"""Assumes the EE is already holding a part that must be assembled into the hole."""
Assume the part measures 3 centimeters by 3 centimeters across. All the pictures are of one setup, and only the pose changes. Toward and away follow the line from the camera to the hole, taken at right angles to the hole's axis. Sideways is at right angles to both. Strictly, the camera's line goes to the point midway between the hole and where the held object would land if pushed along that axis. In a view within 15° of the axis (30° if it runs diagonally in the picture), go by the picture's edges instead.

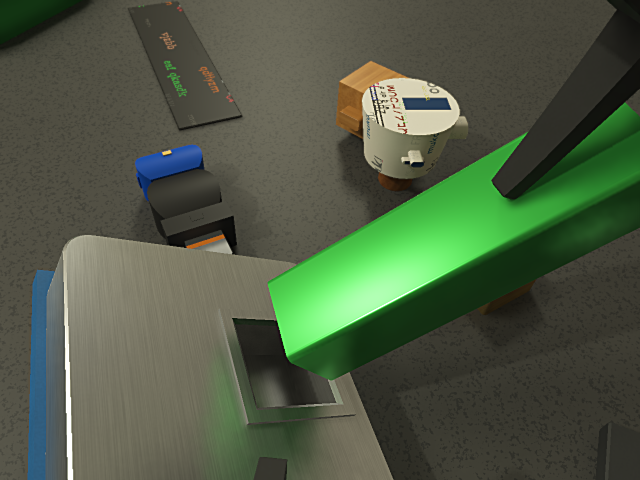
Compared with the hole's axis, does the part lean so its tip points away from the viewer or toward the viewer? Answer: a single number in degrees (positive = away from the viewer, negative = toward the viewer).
-19
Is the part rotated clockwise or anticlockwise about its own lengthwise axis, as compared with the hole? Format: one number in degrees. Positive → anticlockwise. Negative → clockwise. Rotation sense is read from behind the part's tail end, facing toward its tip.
0
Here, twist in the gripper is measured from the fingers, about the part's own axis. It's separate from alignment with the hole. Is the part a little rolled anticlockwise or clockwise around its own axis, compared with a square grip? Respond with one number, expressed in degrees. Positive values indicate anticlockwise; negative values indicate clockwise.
-1
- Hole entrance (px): [287, 361]
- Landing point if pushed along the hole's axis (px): [287, 346]

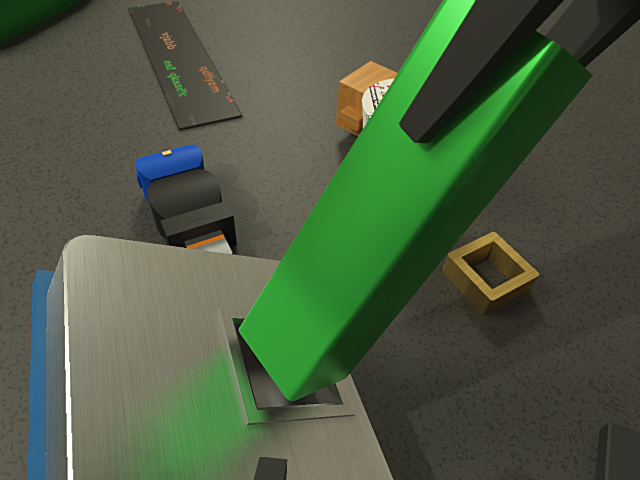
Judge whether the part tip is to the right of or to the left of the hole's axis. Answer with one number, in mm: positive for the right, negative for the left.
0
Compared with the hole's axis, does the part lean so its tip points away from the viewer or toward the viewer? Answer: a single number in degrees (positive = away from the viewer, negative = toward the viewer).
-5
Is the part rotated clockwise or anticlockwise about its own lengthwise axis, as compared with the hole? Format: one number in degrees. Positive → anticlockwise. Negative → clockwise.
18
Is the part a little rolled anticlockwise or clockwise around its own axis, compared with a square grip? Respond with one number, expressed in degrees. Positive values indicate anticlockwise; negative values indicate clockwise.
0
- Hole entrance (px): [287, 361]
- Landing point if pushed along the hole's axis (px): [287, 360]

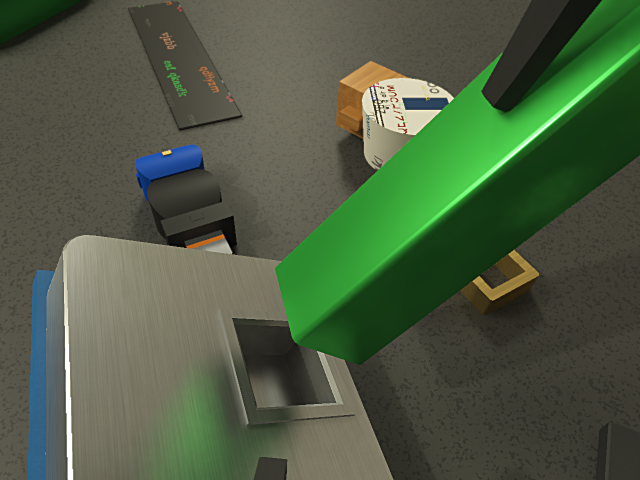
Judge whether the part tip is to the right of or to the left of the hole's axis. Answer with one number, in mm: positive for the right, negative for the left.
-2
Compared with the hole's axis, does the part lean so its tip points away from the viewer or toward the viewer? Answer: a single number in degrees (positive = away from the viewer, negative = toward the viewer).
-10
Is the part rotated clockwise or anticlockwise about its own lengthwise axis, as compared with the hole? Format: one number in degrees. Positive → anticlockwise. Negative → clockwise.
-7
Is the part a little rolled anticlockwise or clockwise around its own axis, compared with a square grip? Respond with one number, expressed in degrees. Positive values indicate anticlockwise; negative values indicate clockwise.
0
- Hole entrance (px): [287, 361]
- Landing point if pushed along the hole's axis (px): [284, 355]

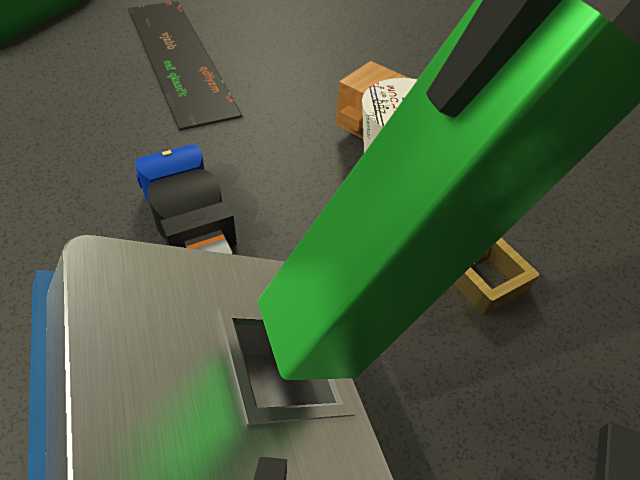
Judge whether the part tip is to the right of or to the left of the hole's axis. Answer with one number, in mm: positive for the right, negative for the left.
0
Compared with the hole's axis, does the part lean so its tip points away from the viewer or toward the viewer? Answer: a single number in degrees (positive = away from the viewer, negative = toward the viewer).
0
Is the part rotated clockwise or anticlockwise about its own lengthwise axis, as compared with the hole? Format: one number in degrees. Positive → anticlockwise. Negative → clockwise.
0
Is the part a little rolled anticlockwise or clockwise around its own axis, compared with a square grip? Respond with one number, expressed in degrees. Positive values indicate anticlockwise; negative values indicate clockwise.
0
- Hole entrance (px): [287, 361]
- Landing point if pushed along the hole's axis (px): [287, 361]

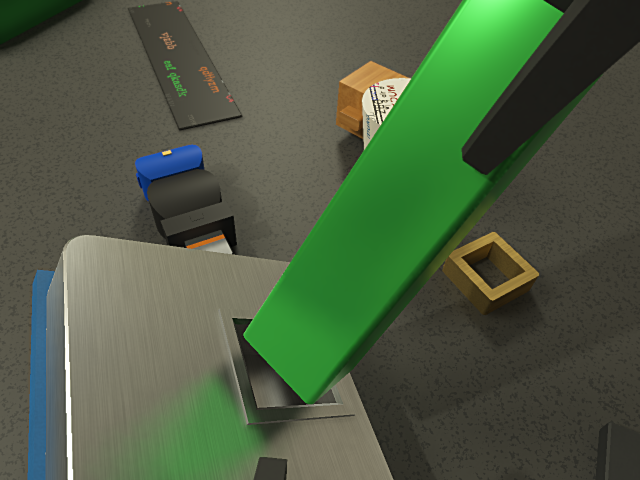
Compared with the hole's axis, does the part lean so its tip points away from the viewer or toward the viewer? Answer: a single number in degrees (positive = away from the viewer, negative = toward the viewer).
-5
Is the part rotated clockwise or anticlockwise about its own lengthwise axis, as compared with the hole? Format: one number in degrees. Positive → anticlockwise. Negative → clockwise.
29
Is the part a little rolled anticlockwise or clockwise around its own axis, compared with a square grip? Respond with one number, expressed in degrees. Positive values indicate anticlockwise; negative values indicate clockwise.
-26
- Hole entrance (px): [287, 361]
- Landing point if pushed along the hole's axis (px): [286, 368]

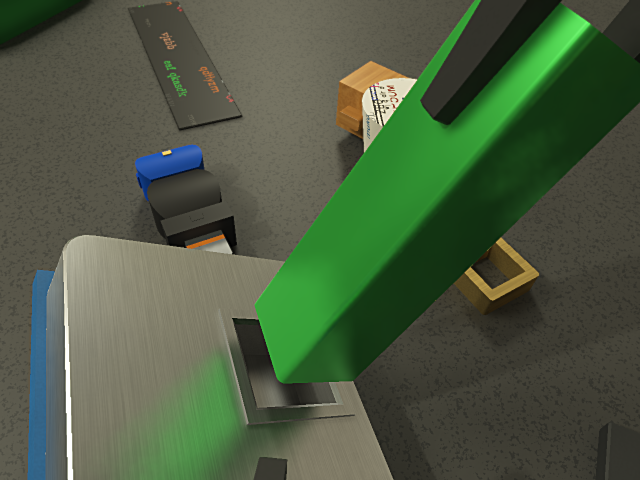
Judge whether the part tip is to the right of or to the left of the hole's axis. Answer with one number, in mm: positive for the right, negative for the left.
0
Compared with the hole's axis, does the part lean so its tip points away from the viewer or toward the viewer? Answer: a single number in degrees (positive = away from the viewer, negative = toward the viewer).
0
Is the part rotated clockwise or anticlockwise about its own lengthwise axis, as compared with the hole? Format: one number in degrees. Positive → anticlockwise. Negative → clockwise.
0
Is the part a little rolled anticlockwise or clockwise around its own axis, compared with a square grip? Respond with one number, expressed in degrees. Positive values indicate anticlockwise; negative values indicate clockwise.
0
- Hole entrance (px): [287, 361]
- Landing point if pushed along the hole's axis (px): [287, 360]

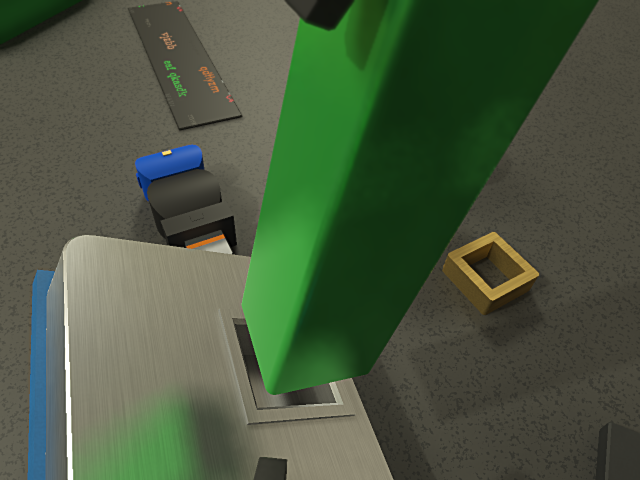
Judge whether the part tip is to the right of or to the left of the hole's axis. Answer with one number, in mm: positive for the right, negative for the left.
-1
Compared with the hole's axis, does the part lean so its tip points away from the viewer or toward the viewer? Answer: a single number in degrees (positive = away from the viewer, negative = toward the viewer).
16
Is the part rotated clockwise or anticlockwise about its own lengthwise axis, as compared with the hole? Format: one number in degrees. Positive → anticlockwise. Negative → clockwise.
1
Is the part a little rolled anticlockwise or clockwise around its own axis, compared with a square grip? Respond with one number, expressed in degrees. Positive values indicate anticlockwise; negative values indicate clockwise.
-17
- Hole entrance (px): [287, 361]
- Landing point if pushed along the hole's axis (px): [259, 388]

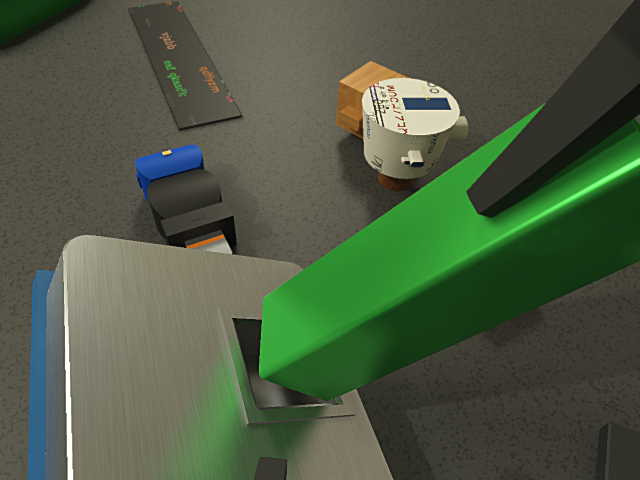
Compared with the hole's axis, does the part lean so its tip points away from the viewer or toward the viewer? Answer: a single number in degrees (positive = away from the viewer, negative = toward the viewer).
2
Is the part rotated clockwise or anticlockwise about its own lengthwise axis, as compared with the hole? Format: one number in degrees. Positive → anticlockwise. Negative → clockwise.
-14
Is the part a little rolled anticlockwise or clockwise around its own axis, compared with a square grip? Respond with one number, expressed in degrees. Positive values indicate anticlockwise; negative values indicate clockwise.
-15
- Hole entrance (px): [287, 361]
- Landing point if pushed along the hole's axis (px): [289, 356]
